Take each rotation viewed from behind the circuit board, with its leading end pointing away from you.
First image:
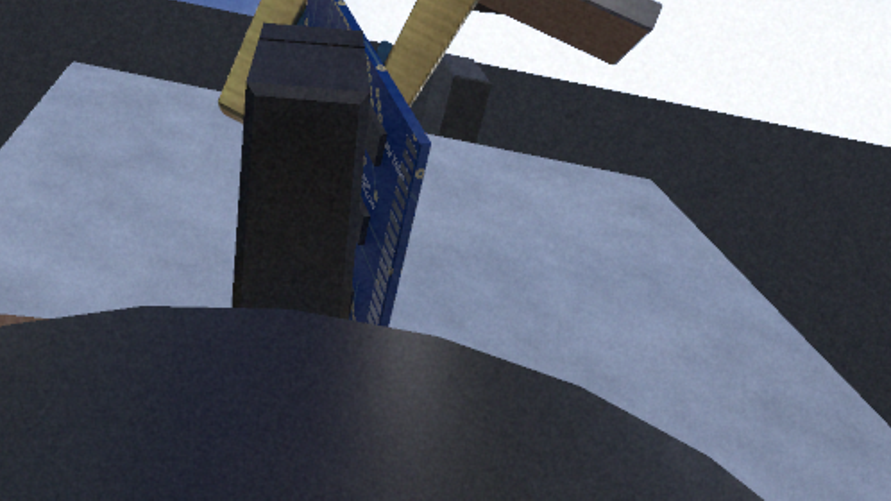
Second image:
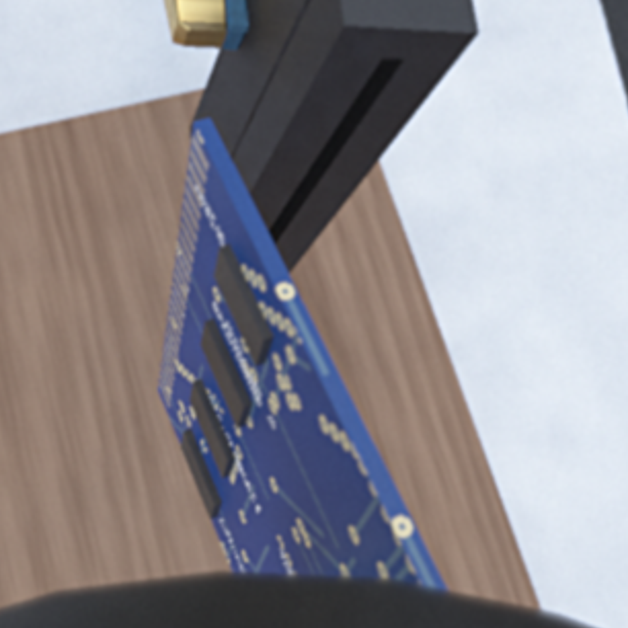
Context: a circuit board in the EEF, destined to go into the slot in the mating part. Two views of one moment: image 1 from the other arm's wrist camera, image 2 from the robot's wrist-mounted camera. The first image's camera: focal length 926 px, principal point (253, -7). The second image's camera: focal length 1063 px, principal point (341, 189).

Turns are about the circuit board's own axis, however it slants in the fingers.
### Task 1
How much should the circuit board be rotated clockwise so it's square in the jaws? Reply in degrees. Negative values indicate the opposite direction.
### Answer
-14
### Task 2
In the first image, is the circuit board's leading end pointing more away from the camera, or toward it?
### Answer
toward
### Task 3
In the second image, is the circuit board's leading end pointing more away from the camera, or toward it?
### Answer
away
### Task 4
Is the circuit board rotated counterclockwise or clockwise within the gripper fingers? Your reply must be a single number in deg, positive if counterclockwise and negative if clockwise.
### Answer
-14
